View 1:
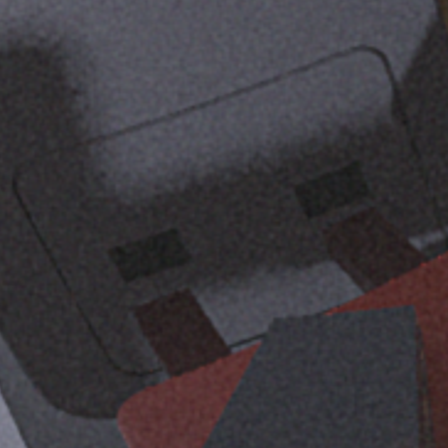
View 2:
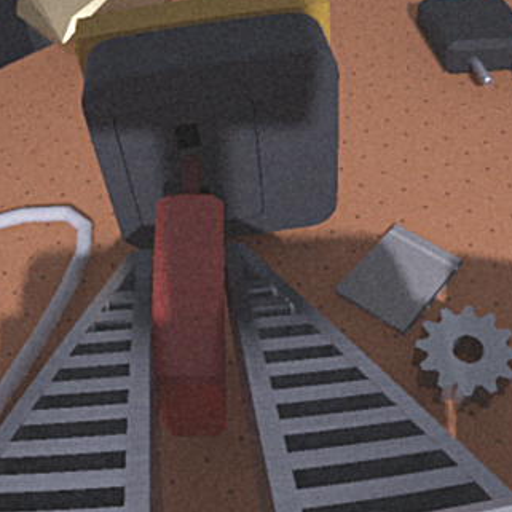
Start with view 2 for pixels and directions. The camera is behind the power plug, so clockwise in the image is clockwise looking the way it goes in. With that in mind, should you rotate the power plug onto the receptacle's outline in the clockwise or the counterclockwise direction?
Rotate it in the counterclockwise direction.
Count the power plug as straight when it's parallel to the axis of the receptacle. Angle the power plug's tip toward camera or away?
away
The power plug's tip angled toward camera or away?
toward
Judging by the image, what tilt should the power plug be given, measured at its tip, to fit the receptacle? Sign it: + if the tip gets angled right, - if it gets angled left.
-5.0°
